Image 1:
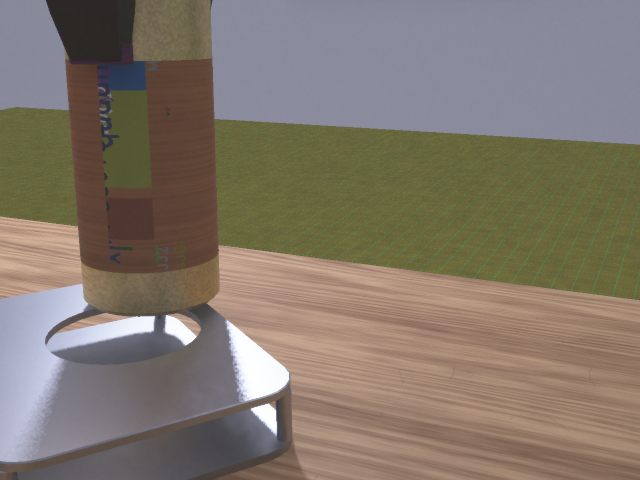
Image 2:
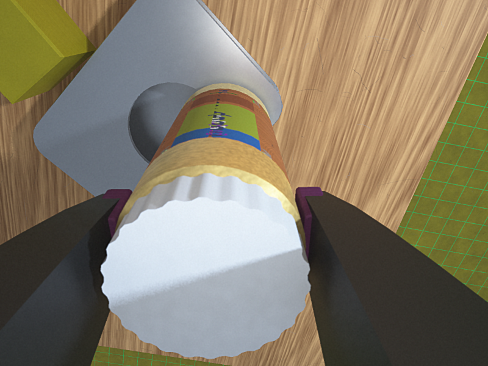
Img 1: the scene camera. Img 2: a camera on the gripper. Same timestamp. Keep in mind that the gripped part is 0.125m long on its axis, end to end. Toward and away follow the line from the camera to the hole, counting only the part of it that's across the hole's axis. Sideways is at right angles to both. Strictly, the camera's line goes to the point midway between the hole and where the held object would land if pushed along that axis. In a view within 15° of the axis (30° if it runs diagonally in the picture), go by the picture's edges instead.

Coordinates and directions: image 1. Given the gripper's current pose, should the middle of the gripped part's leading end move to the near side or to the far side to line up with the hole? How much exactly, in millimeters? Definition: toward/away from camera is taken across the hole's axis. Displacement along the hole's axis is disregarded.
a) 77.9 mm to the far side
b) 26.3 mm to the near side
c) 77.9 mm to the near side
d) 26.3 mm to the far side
b
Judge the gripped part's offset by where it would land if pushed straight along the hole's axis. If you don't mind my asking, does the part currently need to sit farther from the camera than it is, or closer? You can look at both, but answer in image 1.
closer
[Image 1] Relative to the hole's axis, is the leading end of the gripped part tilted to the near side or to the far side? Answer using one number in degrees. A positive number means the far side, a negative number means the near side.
-2
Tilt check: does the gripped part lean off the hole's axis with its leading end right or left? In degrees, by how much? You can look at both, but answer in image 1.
Left, 1°
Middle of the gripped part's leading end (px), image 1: (153, 295)
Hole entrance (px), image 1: (124, 331)
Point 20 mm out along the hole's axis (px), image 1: (119, 278)
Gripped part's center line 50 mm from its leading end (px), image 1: (146, 168)
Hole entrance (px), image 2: (175, 131)
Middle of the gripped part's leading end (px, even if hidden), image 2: (224, 129)
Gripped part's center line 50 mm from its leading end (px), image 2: (220, 164)
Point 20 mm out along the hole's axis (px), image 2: (167, 142)
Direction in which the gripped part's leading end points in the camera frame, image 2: [-0.02, -0.44, 0.90]
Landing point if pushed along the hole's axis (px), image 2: (225, 128)
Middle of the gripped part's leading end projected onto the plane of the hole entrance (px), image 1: (153, 301)
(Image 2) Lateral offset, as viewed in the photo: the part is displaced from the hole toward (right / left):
Right
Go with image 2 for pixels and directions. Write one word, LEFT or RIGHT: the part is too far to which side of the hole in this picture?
RIGHT
